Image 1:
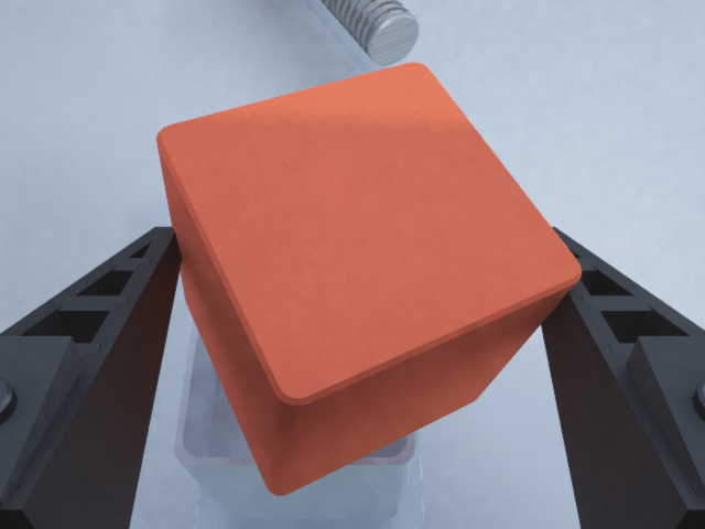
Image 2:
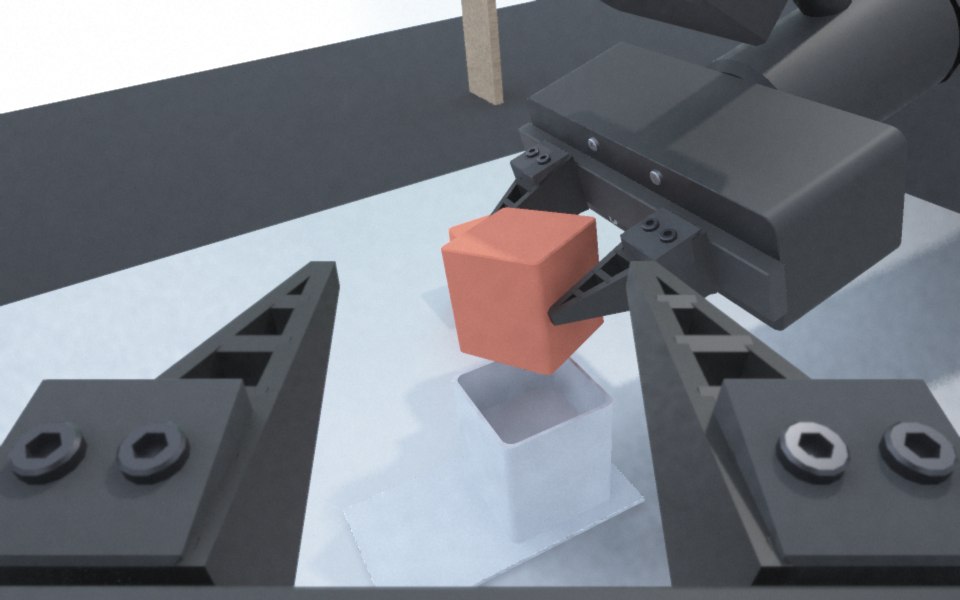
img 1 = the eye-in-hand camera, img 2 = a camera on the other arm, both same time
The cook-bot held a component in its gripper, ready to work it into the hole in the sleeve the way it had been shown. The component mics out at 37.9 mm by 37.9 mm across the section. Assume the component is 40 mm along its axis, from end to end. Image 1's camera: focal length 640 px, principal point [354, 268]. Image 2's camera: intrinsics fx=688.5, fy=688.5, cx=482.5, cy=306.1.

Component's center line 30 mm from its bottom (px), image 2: [522, 259]
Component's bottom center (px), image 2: [532, 336]
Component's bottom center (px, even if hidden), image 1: [330, 344]
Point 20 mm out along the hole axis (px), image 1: [290, 302]
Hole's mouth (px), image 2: [529, 388]
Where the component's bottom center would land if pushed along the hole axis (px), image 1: [333, 381]

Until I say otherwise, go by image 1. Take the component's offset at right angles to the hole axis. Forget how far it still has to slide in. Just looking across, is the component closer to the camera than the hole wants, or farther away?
closer
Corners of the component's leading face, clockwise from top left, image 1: [185, 294], [374, 226], [479, 395], [274, 497]
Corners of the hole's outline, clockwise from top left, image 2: [454, 377], [549, 340], [610, 401], [506, 447]

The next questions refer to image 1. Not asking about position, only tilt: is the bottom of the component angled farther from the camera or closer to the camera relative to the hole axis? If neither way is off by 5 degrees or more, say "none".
none
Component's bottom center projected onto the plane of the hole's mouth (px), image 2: [534, 372]

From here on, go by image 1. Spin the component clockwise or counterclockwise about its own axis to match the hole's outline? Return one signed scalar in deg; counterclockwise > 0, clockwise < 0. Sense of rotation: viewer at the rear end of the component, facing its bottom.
-28

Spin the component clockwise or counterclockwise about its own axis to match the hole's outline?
Clockwise
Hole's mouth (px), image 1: [299, 352]
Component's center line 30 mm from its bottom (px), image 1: [355, 245]
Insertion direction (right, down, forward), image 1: [0.00, 0.53, 0.85]
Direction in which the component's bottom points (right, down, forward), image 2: [0.15, 0.88, 0.46]
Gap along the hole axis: 16.4 mm

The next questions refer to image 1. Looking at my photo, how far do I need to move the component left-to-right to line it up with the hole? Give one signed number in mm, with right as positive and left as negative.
-5.8 mm

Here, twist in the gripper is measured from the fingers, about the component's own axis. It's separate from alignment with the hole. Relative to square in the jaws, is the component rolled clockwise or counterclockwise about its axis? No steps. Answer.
Counterclockwise

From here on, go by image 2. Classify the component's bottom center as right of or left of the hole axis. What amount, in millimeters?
Right, 2.1 mm
